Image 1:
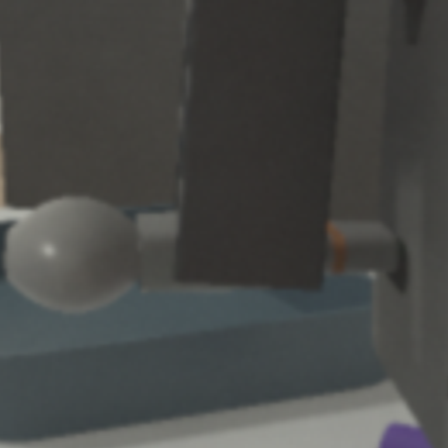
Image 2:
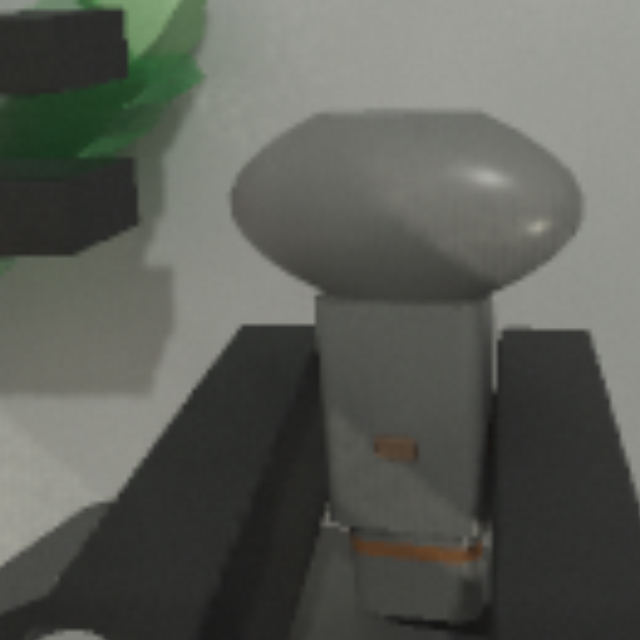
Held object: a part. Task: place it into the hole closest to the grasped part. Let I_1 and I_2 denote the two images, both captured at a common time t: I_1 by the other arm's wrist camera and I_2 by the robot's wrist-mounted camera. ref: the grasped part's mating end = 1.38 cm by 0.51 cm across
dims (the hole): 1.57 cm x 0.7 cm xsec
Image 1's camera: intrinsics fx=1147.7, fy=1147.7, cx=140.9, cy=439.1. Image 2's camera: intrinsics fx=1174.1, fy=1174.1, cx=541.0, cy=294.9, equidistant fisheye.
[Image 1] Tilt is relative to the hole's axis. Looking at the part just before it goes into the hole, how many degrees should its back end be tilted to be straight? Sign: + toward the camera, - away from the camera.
-2°

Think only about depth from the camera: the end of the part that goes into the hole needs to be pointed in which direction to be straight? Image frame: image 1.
Toward the camera

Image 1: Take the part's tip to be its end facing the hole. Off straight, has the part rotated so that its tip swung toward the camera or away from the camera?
Away from the camera

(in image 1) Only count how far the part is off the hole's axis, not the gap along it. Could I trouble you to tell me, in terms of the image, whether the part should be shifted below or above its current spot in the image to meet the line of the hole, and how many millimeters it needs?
Below, 2.0 mm

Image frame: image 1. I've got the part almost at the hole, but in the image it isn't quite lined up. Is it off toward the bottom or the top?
top

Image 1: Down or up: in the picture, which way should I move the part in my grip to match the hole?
down

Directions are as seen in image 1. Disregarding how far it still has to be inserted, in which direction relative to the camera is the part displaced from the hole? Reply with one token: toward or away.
toward
